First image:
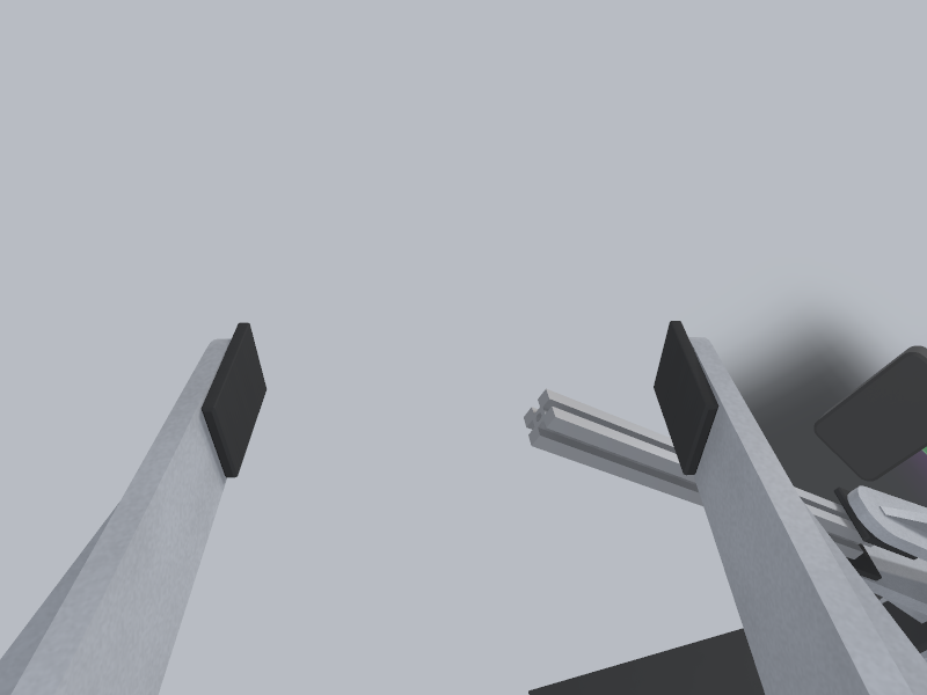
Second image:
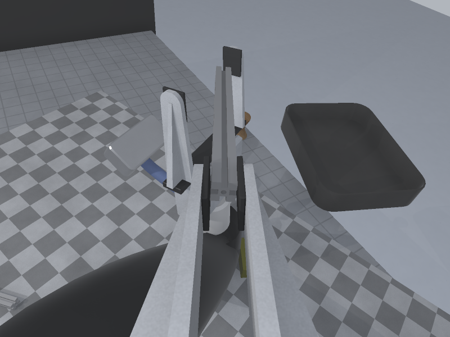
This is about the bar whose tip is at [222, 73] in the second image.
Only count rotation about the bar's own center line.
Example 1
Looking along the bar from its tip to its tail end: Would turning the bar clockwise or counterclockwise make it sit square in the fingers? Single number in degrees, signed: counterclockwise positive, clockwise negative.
-6
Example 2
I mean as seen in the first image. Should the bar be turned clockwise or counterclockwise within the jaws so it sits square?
Clockwise
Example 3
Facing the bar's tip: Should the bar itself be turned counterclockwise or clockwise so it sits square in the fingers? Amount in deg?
6° clockwise
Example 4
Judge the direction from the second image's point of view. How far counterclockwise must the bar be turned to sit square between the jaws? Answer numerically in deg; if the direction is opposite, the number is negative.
6
